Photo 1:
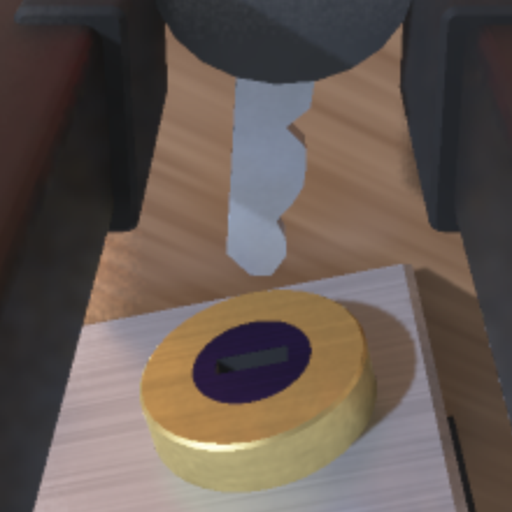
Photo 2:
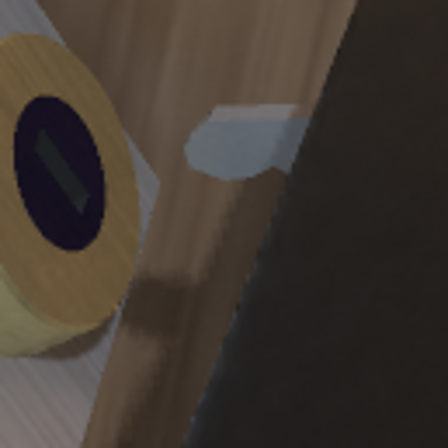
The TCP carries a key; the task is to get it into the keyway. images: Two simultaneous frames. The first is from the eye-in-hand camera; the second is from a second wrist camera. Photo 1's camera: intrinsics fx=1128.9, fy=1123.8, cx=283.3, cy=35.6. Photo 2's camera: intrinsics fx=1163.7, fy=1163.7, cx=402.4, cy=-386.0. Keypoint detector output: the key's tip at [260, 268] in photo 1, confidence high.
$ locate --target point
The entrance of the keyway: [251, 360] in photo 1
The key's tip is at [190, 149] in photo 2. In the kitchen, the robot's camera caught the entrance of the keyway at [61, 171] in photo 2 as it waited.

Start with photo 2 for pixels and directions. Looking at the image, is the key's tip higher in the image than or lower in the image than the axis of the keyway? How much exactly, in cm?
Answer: Lower, 0.29 cm
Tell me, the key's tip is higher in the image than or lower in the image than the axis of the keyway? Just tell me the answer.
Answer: Lower
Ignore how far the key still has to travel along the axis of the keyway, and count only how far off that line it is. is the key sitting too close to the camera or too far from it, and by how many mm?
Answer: too far from the camera, 2.1 mm
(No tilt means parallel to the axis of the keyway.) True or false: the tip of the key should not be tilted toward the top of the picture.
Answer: True
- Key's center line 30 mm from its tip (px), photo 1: [279, 34]
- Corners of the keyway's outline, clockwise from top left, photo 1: [216, 359], [287, 345], [287, 361], [215, 375]
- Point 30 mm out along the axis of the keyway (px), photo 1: [183, 121]
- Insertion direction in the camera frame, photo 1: [0.21, 0.90, 0.39]
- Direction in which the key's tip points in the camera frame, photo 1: [-0.07, 0.82, 0.57]
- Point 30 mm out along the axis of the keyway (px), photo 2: [359, 34]
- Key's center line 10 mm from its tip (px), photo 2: [296, 147]
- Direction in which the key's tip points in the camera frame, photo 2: [-0.95, 0.14, 0.27]
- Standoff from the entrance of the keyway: 1.11 cm
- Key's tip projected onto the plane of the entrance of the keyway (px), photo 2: [83, 198]
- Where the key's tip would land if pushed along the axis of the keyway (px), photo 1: [283, 352]
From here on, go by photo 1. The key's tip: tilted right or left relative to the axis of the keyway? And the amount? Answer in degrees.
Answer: Left, 13°
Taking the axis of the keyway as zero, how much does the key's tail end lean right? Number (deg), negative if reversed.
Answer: +13
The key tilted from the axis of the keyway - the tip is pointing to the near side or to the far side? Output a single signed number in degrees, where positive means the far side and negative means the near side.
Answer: +15
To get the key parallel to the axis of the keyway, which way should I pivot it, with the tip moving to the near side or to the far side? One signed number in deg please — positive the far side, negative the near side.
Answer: -15
